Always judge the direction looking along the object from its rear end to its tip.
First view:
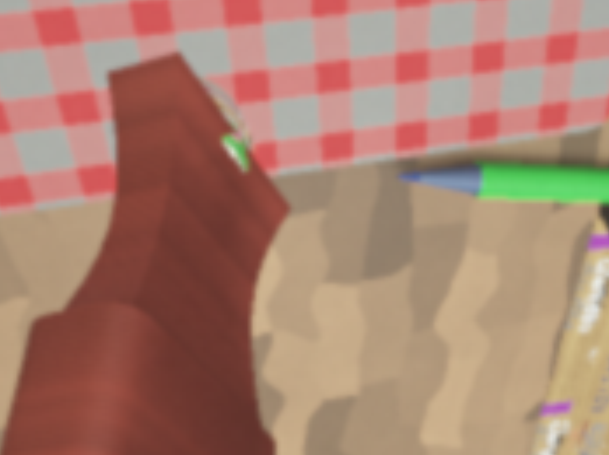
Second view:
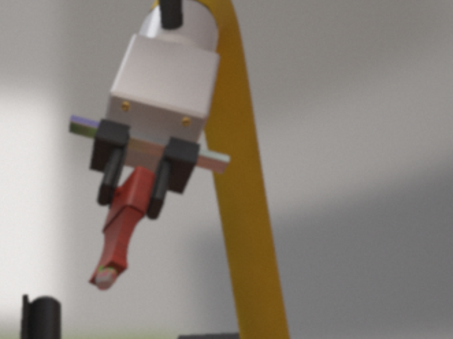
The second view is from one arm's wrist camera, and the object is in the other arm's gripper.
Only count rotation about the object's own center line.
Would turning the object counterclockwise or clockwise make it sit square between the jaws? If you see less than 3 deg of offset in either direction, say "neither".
clockwise
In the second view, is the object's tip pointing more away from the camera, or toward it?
toward
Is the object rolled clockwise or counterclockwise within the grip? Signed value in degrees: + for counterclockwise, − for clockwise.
18
